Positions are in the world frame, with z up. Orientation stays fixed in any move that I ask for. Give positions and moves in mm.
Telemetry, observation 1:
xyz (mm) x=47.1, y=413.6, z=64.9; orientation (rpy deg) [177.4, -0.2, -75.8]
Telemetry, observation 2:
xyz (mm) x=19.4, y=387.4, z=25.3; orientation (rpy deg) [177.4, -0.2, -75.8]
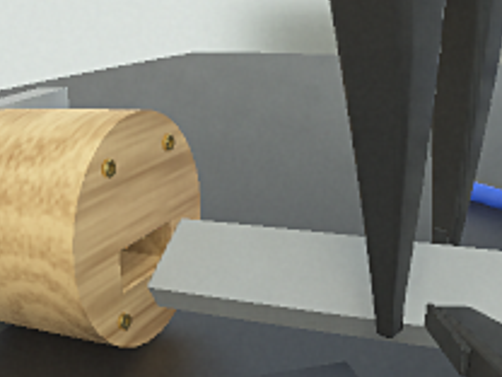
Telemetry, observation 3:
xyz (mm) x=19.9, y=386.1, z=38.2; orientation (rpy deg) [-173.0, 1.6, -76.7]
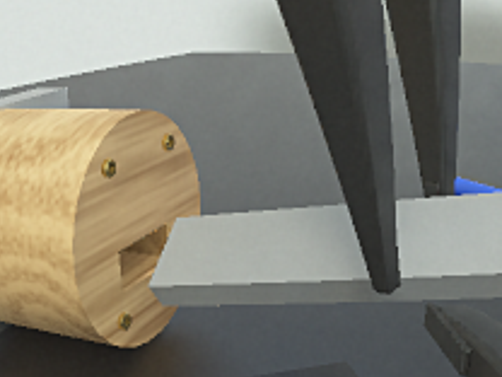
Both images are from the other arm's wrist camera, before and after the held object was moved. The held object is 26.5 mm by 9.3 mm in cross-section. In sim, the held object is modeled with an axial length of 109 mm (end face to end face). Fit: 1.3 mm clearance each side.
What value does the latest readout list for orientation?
[-173.0, 1.6, -76.7]

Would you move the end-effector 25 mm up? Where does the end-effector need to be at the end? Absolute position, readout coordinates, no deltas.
x=19.9, y=386.1, z=63.2

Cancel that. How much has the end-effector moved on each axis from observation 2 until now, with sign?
x=0.5, y=-1.3, z=12.9
